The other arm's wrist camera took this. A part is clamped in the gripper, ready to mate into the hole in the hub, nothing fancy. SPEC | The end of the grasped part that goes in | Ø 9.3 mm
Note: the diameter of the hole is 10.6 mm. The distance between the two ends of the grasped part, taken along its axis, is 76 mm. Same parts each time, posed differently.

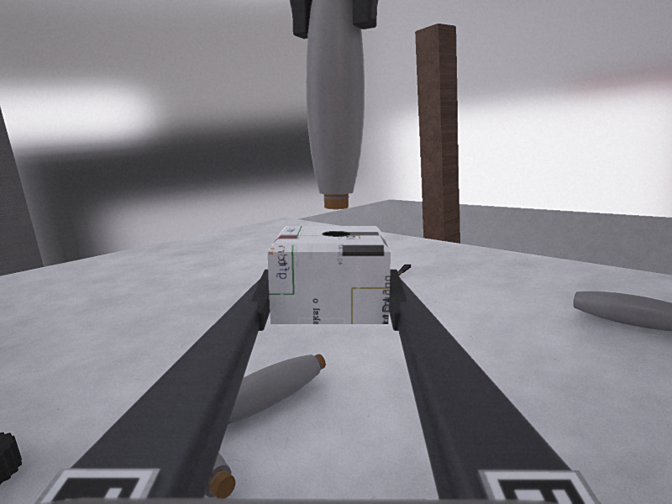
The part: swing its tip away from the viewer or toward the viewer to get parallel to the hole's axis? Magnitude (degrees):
0 deg
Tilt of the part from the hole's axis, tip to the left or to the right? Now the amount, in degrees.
0 deg

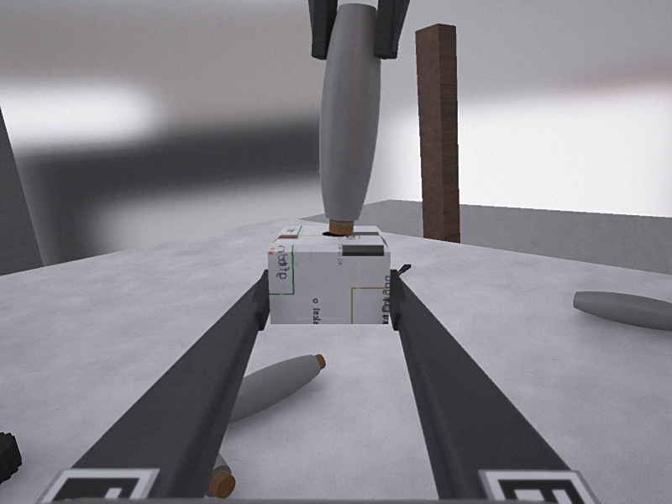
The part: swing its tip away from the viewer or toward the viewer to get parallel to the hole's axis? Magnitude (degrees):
Toward, 2 deg
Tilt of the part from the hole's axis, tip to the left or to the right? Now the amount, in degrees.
Left, 4 deg

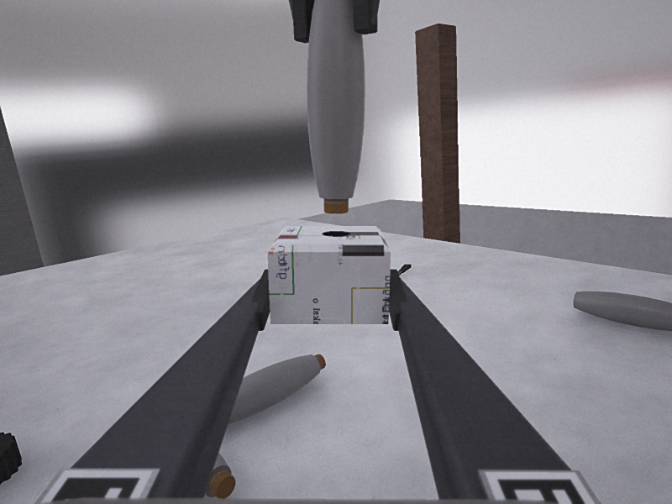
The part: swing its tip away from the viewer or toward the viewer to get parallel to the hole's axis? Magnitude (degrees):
0 deg
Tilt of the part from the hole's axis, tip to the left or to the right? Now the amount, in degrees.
0 deg
